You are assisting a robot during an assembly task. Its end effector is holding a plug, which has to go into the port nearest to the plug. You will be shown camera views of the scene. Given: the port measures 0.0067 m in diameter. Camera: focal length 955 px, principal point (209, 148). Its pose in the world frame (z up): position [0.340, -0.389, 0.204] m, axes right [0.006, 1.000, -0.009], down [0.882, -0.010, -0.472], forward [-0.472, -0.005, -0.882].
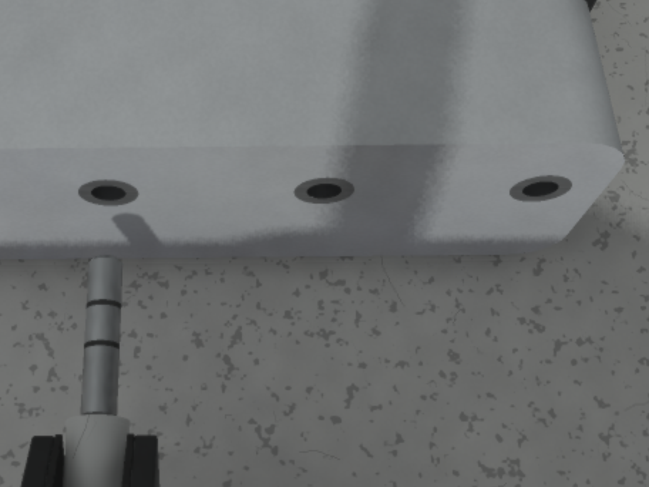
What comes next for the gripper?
Shift the plug 1 mm toward the viewer. Then push it straight in.
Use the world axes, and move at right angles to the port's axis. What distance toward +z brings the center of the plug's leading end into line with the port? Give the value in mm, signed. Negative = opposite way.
1
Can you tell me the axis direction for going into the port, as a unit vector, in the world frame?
[-1.00, 0.00, 0.00]
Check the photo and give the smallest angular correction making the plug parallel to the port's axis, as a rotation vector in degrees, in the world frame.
[0, 0, 0]
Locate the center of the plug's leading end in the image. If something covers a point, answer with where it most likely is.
(106, 259)
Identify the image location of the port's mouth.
(108, 193)
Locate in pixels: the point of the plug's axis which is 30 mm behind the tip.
(98, 421)
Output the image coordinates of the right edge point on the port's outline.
(125, 193)
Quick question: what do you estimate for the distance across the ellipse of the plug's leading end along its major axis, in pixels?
24 px
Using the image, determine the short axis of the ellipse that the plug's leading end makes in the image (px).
9 px
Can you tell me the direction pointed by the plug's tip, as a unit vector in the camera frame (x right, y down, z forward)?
[-0.01, -0.88, 0.47]
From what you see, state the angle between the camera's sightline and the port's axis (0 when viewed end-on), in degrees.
65°
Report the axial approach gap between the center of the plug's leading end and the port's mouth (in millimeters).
13 mm
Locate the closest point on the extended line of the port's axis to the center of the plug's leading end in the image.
(105, 256)
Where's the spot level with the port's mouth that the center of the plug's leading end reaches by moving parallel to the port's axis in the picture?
(109, 195)
